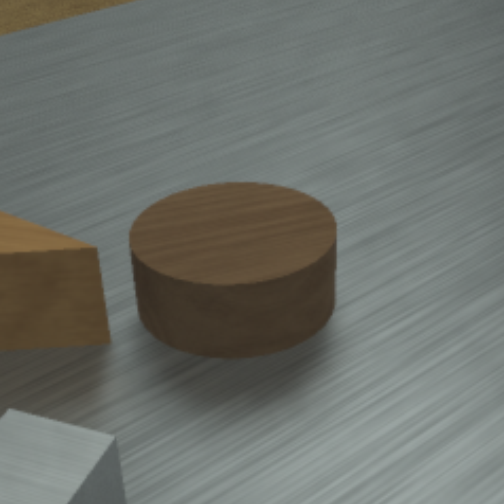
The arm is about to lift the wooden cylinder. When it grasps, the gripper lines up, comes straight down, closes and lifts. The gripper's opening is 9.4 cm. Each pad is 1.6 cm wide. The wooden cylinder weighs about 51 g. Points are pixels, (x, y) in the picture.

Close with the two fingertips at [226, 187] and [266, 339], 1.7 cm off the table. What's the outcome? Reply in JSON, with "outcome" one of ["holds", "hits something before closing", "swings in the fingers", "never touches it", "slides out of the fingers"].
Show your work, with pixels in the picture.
Way in: clear.
The fingers overlap it by 0.9 cm from their tips.
Width at the pads: 6.3 cm
Once gripped, the pads press on it head-on.
Weight: about 51 g
Center of mass: [234, 264], 0.3 cm horizontally from the middle of where it's gripped
The pads can hold that.
Answer: {"outcome": "holds"}
